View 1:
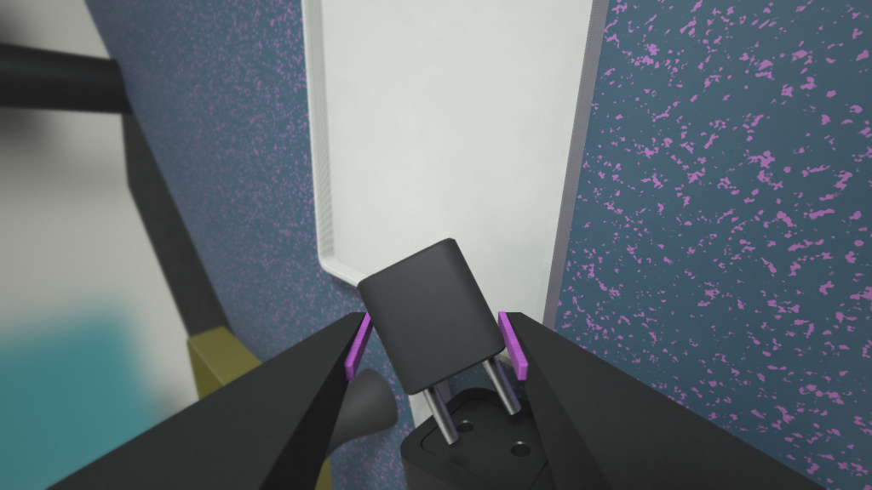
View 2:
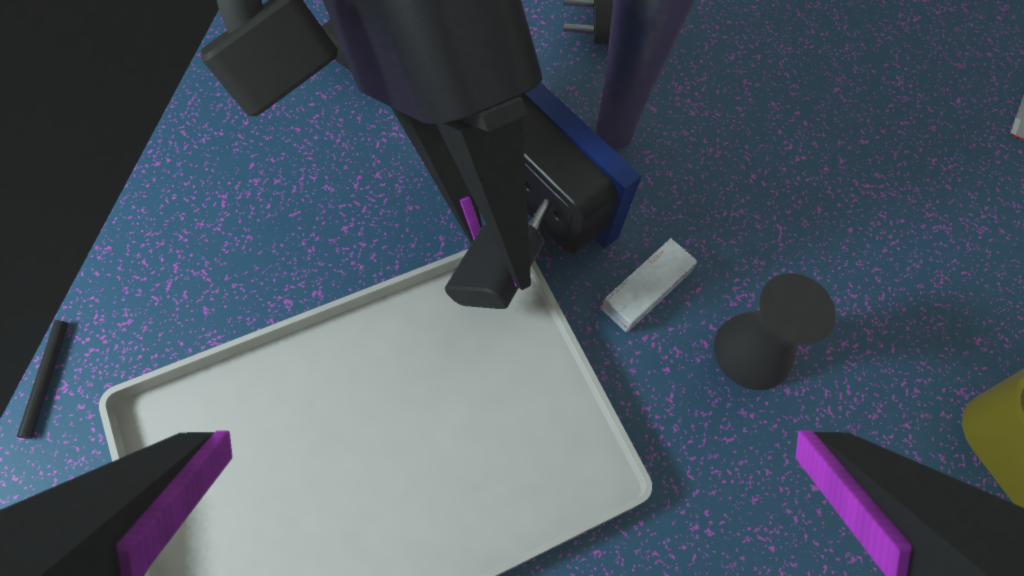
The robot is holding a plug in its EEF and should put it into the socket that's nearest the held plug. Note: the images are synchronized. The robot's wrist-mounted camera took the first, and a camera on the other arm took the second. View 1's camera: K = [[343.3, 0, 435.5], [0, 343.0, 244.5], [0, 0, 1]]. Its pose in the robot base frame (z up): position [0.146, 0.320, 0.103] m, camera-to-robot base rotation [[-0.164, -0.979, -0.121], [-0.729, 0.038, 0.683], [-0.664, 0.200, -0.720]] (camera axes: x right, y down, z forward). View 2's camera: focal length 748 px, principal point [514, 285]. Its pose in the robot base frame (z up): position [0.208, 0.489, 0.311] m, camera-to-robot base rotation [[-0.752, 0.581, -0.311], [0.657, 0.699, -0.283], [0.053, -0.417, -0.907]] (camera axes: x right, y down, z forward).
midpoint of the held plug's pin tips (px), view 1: [484, 426]
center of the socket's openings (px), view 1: [491, 437]
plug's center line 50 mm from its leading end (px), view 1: [407, 266]
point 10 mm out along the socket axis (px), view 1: [486, 405]
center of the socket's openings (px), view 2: [542, 201]
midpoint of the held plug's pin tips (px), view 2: [531, 202]
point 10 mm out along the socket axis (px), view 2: [525, 213]
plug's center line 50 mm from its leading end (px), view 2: [476, 295]
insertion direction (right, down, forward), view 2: [0.75, -0.58, 0.31]
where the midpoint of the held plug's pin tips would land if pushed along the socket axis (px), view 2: [541, 195]
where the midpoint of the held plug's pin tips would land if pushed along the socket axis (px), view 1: [487, 445]
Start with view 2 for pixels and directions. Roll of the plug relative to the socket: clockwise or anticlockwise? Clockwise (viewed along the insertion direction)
anticlockwise
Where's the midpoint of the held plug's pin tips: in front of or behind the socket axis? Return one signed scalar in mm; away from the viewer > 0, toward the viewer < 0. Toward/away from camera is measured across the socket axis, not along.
-2.9
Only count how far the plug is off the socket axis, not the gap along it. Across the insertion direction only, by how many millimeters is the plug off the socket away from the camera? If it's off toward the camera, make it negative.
-2.9 mm
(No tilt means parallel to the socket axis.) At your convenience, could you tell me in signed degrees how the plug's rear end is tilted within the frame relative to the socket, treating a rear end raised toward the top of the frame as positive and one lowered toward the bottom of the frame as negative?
-19.9°
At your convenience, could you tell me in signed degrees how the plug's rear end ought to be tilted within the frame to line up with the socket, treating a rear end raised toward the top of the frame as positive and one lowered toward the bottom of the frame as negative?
+19.9°
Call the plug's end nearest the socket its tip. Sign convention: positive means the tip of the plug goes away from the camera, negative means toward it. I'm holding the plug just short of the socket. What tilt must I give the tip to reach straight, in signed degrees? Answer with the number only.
-9.5
